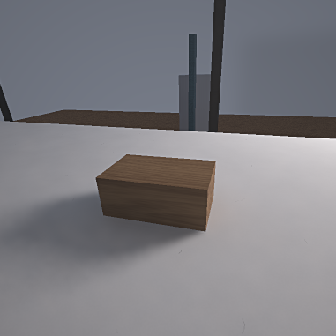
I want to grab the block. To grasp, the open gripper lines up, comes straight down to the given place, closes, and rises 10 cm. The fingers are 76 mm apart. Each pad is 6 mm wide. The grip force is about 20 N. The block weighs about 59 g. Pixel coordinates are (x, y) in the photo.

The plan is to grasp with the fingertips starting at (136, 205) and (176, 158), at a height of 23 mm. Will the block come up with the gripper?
Yes
